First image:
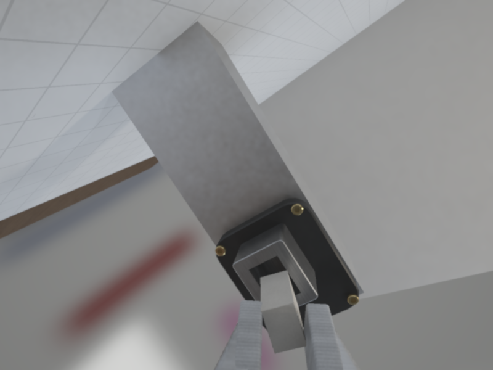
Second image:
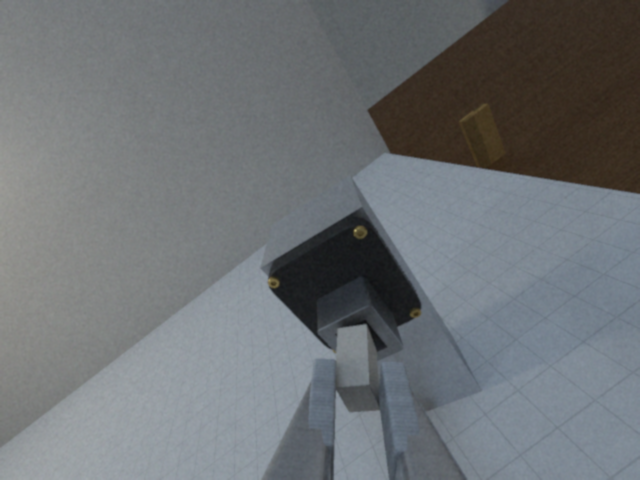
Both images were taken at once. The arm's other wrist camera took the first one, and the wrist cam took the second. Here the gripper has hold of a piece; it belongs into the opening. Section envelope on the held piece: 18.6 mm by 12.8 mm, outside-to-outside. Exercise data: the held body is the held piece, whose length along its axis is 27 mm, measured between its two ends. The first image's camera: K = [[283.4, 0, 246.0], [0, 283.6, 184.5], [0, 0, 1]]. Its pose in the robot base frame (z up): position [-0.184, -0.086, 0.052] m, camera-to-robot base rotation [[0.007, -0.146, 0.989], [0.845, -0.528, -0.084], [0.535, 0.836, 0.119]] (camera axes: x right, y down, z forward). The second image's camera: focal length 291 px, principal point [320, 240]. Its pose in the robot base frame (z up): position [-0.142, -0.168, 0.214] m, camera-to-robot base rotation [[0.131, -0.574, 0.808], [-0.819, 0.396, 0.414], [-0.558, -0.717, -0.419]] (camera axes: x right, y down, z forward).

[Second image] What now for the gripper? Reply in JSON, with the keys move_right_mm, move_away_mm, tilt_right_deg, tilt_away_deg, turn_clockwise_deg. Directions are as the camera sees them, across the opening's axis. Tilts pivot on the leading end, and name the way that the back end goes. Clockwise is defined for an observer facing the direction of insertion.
{"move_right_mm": 1.8, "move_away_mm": 4.1, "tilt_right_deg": 7, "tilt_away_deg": -4, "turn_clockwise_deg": -15}
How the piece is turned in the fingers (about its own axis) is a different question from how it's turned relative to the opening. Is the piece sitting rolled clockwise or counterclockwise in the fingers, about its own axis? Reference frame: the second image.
counterclockwise
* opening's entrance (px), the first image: [274, 281]
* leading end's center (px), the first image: [279, 291]
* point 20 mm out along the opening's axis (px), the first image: [271, 308]
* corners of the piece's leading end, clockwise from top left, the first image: [260, 277], [287, 270], [298, 305], [271, 312]
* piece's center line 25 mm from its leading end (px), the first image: [283, 326]
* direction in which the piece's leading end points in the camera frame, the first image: [0.04, -0.16, 0.99]
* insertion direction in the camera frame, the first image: [0.16, -0.24, 0.96]
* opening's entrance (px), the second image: [361, 340]
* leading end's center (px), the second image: [357, 339]
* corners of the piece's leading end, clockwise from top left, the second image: [337, 328], [366, 323], [376, 350], [349, 353]
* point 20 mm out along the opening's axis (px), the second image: [369, 380]
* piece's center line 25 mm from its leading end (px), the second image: [358, 395]
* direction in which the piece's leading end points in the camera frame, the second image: [0.09, -0.57, 0.82]
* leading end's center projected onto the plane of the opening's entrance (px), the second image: [356, 335]
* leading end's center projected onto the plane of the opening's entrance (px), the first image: [279, 288]
